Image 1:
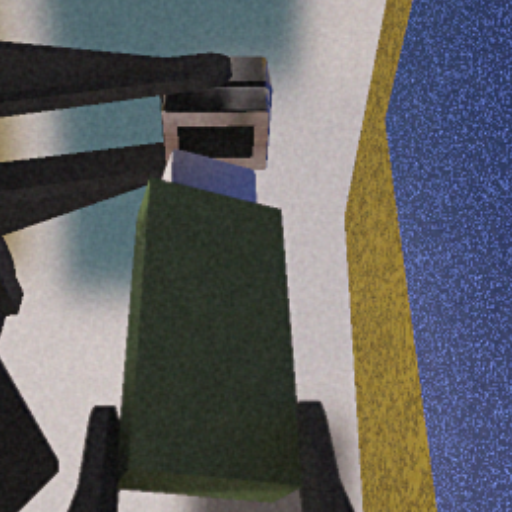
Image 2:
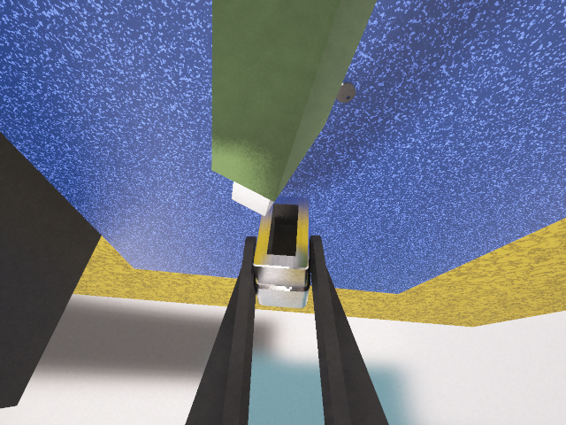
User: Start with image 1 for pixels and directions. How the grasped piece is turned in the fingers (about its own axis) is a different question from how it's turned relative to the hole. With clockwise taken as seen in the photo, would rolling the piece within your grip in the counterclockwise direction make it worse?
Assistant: No

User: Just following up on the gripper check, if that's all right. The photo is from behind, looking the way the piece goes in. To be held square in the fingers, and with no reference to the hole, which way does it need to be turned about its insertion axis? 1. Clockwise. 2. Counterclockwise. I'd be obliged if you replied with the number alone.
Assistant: 2

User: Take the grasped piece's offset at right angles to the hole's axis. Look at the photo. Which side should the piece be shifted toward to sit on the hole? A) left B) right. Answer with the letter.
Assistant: B

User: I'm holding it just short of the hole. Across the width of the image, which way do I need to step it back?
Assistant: To the right.

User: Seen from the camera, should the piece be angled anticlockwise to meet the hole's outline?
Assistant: Yes

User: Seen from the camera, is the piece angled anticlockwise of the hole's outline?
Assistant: No

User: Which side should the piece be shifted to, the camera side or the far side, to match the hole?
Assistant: The far side, 4.0 mm.

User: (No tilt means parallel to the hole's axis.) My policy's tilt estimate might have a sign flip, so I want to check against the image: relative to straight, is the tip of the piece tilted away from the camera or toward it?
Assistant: The tip is tilted toward the camera.
